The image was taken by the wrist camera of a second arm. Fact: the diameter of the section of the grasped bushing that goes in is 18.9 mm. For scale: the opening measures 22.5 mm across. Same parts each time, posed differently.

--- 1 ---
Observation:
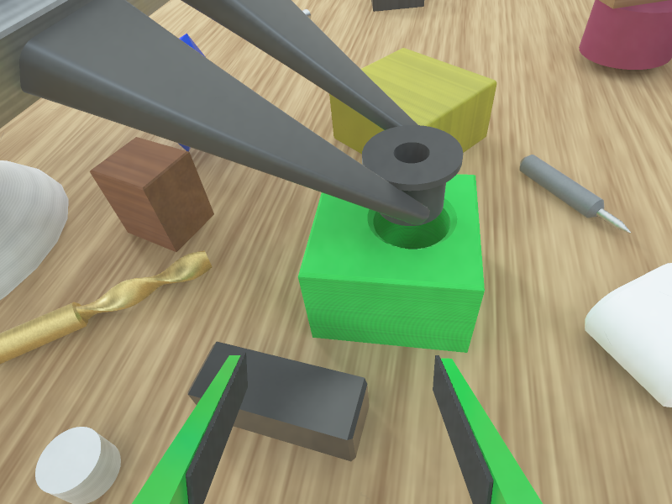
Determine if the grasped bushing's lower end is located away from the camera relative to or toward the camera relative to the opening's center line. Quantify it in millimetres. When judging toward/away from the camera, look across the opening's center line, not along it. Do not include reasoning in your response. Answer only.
Away, 0.1 mm
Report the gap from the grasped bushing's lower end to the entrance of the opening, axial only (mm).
5.3 mm

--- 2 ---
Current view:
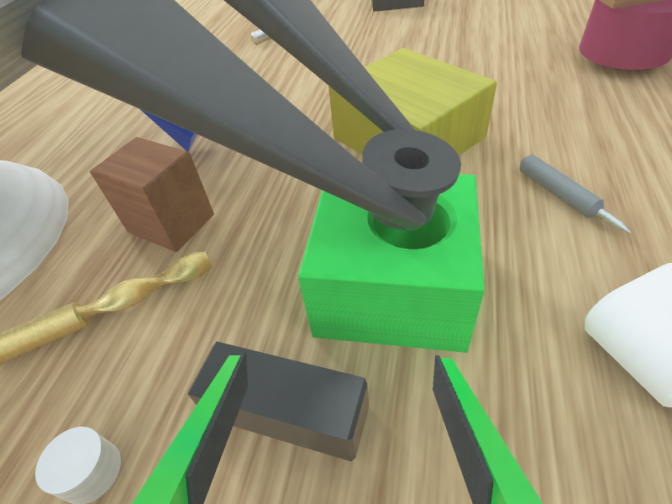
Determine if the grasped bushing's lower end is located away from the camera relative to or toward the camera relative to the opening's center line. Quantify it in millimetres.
Away, 0.5 mm
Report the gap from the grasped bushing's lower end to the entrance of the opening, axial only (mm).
3.8 mm

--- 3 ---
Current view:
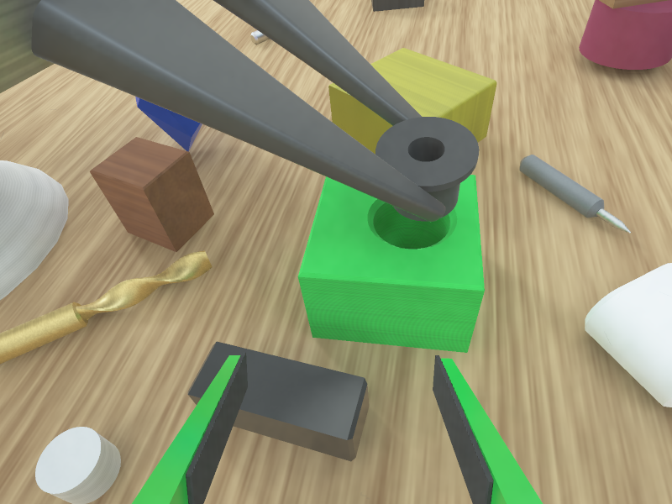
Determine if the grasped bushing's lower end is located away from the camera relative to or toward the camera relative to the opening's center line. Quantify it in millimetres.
Away, 1.8 mm
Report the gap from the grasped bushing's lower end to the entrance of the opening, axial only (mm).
6.8 mm

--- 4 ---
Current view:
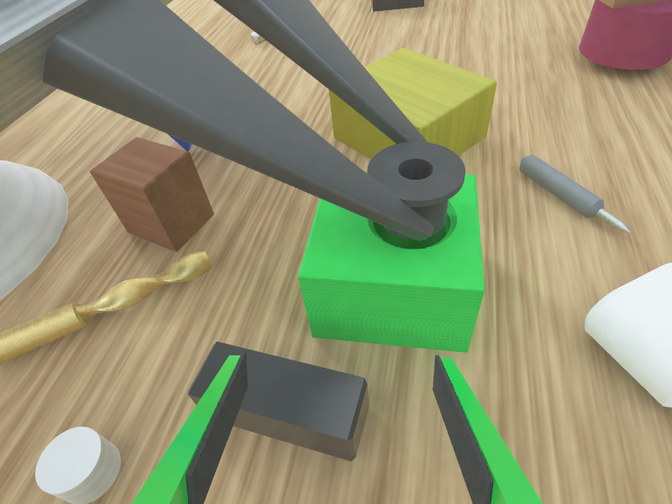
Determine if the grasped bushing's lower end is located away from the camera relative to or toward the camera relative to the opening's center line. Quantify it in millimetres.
Toward, 0.1 mm
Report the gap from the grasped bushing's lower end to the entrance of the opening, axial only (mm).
0.2 mm

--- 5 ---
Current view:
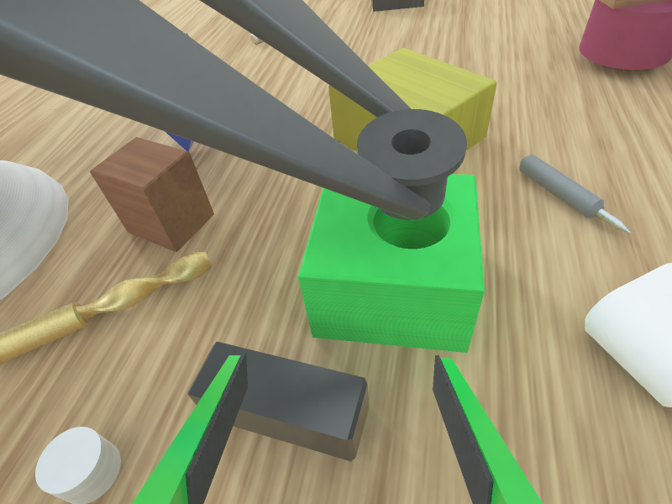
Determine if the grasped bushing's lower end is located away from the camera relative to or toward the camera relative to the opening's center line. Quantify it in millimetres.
Toward, 4.2 mm
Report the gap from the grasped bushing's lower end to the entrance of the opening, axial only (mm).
12.5 mm

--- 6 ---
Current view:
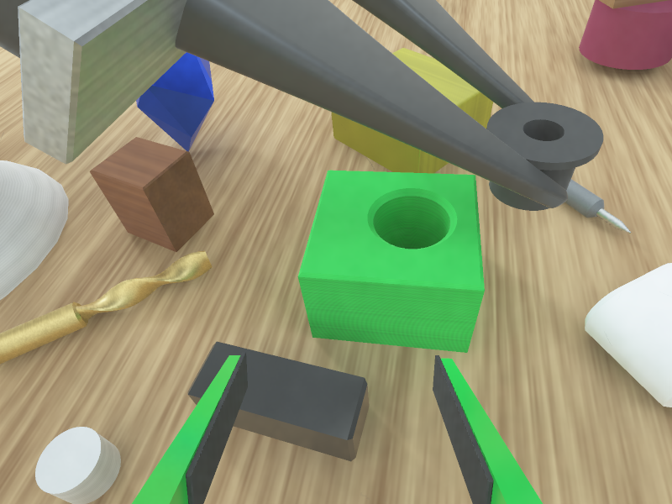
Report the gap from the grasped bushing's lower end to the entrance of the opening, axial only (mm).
11.4 mm
